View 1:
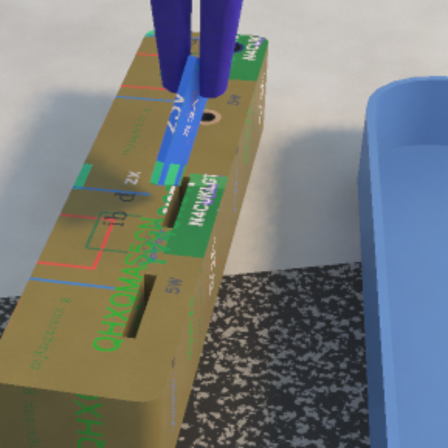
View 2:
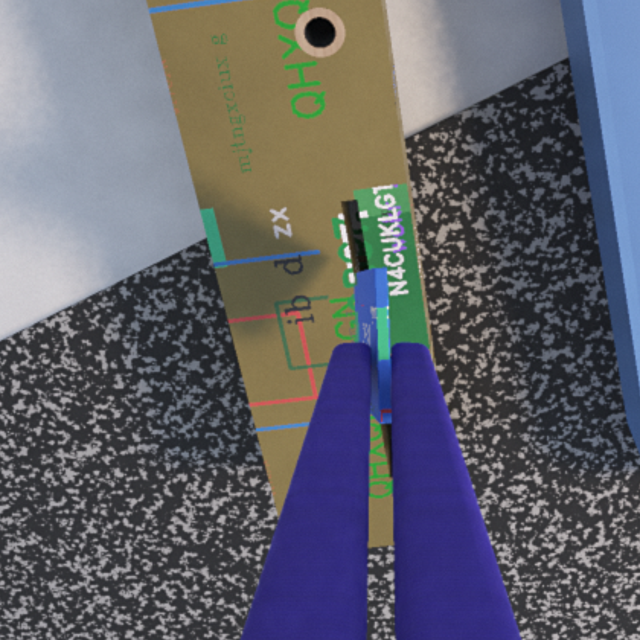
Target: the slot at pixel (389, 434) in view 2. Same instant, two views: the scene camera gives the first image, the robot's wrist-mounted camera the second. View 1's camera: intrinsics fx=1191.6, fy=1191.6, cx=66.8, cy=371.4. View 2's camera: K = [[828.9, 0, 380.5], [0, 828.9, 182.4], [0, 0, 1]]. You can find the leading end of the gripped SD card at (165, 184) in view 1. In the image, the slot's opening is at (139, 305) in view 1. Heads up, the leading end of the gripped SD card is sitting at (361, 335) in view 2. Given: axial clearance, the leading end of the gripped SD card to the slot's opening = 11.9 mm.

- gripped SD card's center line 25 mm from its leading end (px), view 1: (195, 88)
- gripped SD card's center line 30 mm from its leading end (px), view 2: (381, 343)
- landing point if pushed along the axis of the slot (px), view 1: (165, 223)
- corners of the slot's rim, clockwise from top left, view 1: (144, 273), (157, 275), (135, 338), (121, 336)
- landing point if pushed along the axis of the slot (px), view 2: (362, 302)
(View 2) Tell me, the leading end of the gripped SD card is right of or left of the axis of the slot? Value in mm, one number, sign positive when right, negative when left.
-6.1
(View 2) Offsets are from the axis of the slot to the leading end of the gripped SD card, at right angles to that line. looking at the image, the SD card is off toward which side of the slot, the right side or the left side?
the left side
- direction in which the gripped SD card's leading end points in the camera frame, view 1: [-0.28, 0.93, 0.23]
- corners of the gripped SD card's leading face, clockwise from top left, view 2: (353, 273), (364, 273), (368, 398), (357, 398)
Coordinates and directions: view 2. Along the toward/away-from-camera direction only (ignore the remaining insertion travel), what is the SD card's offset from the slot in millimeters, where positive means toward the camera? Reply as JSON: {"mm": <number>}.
{"mm": 34.8}
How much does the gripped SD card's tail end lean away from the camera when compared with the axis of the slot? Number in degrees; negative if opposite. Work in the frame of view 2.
-32
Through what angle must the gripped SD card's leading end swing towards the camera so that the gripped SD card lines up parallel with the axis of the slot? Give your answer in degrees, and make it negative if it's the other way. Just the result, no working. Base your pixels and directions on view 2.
32
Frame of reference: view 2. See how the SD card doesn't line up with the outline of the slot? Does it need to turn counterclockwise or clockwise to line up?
counterclockwise
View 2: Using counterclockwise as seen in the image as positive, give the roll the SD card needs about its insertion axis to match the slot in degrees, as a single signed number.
8
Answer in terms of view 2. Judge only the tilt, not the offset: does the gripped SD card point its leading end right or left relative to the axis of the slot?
left
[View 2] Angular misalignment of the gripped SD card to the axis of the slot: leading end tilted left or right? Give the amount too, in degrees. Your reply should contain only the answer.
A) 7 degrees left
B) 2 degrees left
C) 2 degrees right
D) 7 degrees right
A
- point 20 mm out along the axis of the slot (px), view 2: (390, 502)
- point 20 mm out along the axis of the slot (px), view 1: (138, 236)
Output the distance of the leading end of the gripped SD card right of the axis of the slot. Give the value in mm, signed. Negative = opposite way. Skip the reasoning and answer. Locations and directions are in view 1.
6.5
